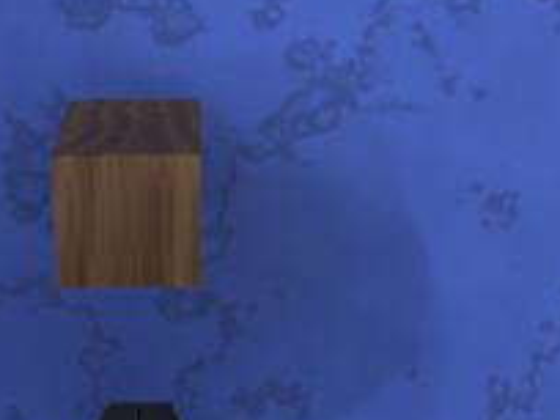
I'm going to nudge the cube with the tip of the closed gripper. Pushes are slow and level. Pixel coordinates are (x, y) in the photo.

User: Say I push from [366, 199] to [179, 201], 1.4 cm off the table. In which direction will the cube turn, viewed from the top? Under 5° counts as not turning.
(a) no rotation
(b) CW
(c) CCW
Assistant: a
